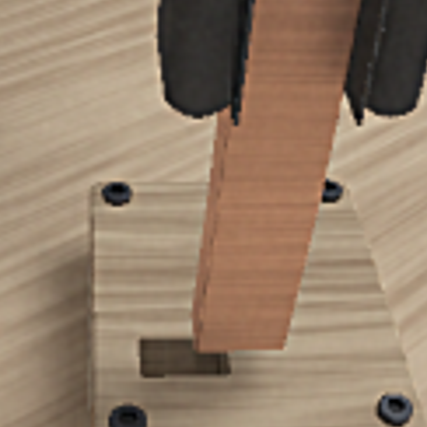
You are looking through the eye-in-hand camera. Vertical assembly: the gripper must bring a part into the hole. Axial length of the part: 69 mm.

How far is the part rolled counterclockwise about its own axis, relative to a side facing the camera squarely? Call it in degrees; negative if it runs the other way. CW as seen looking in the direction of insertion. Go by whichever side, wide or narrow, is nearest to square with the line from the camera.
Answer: 15
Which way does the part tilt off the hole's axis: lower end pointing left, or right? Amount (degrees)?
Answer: Left, 1°
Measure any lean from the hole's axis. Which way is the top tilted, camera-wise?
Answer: Toward the camera.
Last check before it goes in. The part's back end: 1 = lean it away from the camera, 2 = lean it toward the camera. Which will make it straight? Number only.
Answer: 1
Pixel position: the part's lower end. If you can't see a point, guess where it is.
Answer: [237, 330]
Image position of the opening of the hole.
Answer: [184, 356]
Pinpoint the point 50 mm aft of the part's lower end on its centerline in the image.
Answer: [282, 80]
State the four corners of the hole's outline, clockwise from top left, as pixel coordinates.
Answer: [137, 337], [225, 336], [231, 375], [140, 377]
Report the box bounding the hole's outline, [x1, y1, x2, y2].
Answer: [137, 336, 231, 377]
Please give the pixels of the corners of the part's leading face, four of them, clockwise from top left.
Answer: [190, 311], [277, 309], [284, 349], [195, 351]
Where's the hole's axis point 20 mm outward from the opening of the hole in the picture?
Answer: [193, 271]
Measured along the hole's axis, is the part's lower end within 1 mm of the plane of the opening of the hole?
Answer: No
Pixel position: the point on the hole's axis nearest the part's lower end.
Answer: [187, 328]
